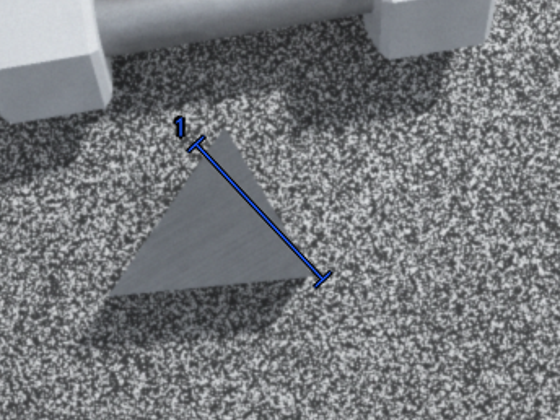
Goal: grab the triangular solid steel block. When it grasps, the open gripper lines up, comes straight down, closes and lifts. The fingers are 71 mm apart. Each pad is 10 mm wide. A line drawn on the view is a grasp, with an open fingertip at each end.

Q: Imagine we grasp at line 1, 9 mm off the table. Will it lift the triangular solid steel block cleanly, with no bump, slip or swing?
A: Yes.
